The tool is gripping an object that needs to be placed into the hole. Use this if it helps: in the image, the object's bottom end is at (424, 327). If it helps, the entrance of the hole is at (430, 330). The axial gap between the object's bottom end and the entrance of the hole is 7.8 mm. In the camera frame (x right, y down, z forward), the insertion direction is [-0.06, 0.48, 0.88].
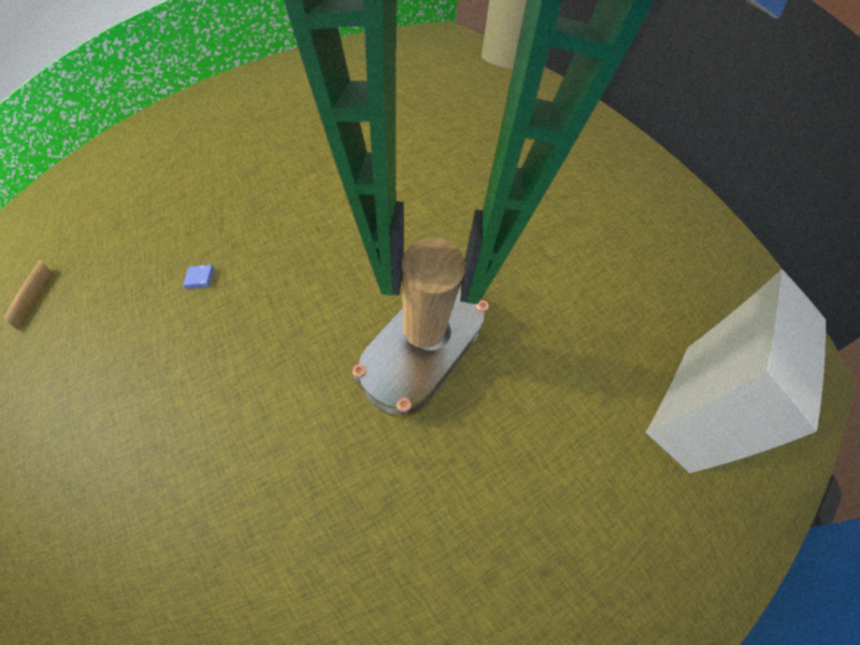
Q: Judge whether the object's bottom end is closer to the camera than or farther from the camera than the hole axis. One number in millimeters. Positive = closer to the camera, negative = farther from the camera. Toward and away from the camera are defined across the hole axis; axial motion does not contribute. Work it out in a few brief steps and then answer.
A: Tip at (424, 327), hole at (430, 330)
Gap along the axis ≈ 7.8 mm
Pushed straight in, it lands at (423, 335)
Its miss has a component of 4.9 px closer to the camera
Scale that way ≈ 1.79 px/mm
Offset = 4.9 / 1.79 = 2.7 mm
Answer: 2.7

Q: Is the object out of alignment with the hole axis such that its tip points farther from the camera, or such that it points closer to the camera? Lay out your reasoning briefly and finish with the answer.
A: Tip at (424, 327)
50 mm back along its center line: (431, 283)
If it were straight, that would be at (430, 263)
The difference has a component of 18.4 px closer to the camera
At about 2.26 px/mm, that's 18.4 / 2.26 = 8.1 mm
Its top leans asin(8.1 / 50) = 9° that way, so its tip points farther from the camera
Answer: farther
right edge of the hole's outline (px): (451, 333)
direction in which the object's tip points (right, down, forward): [-0.06, 0.33, 0.94]
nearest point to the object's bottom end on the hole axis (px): (431, 323)
